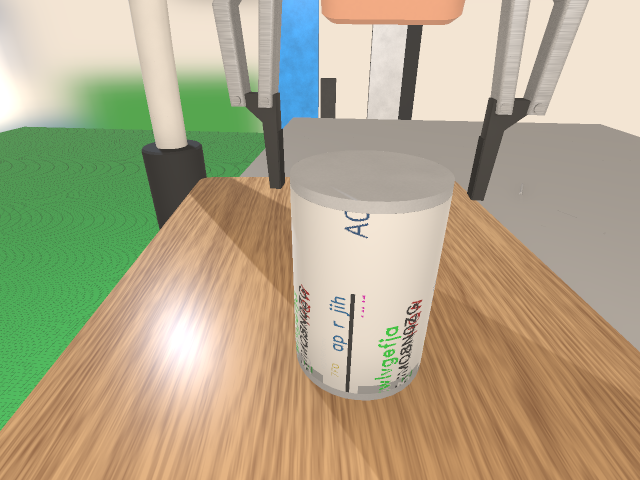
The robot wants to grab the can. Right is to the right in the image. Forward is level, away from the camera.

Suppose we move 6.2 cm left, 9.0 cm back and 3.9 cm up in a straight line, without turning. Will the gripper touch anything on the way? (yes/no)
yes
